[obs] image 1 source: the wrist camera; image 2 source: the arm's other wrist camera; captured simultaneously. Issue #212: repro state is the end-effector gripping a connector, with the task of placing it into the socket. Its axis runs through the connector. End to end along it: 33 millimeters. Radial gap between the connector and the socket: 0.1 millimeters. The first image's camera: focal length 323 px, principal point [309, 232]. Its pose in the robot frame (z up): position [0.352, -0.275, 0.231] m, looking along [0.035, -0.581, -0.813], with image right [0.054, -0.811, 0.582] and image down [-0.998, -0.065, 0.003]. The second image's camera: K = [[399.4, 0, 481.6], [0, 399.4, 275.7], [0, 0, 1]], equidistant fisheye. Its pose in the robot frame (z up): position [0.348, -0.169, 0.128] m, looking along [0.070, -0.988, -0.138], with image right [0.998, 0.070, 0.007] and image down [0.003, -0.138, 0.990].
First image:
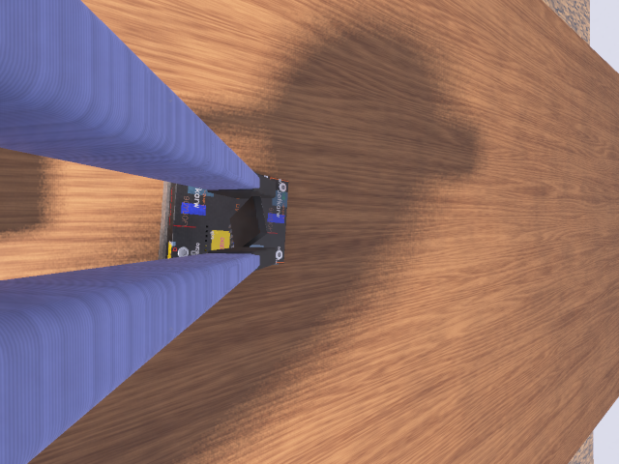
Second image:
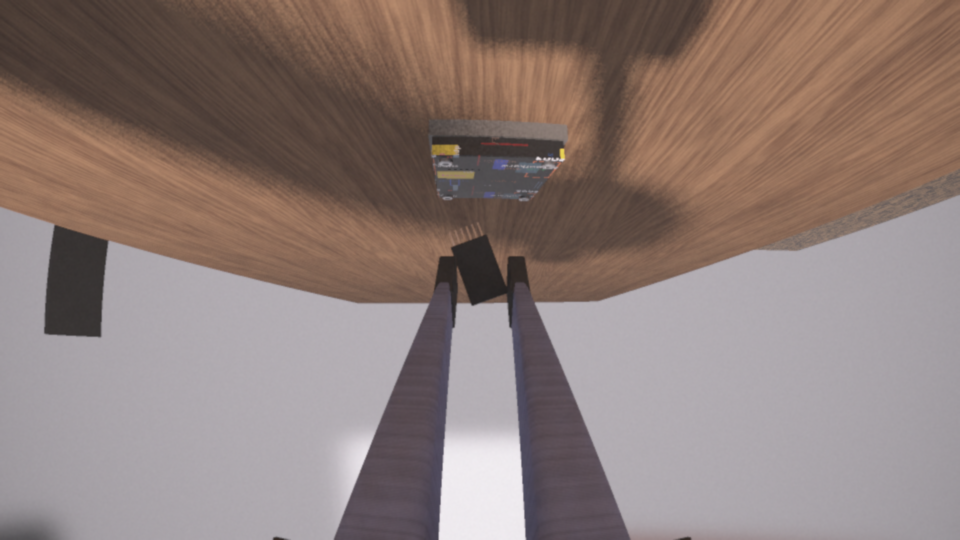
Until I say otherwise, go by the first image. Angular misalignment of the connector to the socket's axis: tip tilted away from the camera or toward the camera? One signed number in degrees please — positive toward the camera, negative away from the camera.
-7
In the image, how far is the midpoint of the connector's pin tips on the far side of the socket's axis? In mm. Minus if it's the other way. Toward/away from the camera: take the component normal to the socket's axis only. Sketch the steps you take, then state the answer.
The first image: tip at [230, 239], socket at [206, 238]
The second image: tip at [463, 227], socket at [464, 169]
Let g be the gap along the axis, d the offset away from the first image's camera, and s the offset downward in the first image
s ≈ 0.0 mm
In the first image it looks 11.1 mm out along the axis: 0.4 g + 0.92 d = 11.1
In the second image it looks 24.8 mm out along the axis: 0.95 g + 0.31 d - 0.01 s = 24.8
Solving: g = 25.8 mm, d = 0.8 mm
Answer: 0.8
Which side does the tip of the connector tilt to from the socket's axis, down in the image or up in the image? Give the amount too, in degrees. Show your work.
Tip at [230, 239]
30 mm back along its center line: [257, 216]
If it were straight, that would be at [265, 241]
The difference has a component of 24.8 px up in the image
At about 2.46 px/mm, that's 24.8 / 2.46 = 10.1 mm
Its rear end leans asin(10.1 / 30) = 20° that way, so its tip points down in the image
Answer: down, 20°
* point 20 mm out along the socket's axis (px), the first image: [223, 239]
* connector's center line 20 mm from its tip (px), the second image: [479, 271]
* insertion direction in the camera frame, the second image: [0.00, -1.00, 0.05]
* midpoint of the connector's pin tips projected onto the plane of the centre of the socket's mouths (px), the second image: [464, 170]
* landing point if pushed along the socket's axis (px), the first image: [208, 238]
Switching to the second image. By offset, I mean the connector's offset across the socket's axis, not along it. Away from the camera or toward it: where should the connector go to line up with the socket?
Toward it
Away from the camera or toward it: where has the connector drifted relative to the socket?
Away from it
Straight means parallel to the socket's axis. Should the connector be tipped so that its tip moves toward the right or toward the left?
Its tip should move toward the right.
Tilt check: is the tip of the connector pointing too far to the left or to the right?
left
